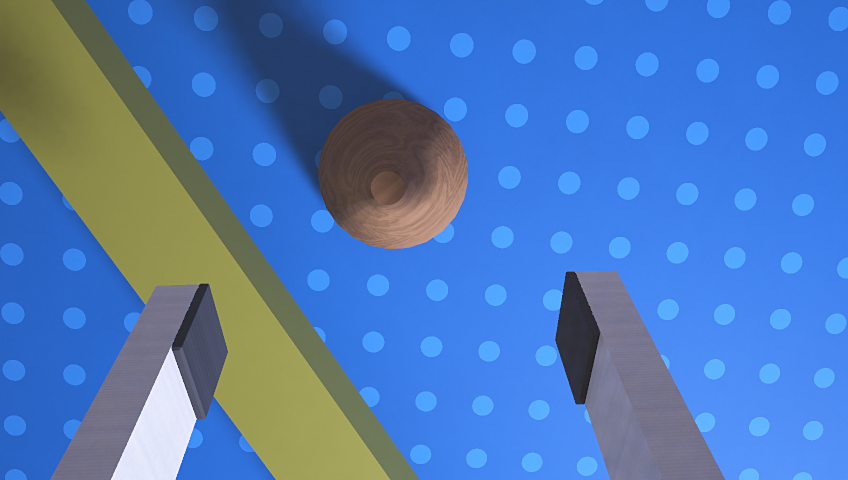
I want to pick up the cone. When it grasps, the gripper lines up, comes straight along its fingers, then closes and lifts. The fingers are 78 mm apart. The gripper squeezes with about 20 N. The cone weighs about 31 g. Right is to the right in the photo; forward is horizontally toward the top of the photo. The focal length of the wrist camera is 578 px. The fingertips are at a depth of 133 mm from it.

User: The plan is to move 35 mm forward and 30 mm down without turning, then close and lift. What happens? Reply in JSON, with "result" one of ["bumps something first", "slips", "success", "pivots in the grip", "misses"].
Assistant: {"result": "success"}

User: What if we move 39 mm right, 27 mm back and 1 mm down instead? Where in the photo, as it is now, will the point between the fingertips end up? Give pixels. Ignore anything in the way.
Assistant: (555, 420)

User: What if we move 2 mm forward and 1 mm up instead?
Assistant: (390, 304)
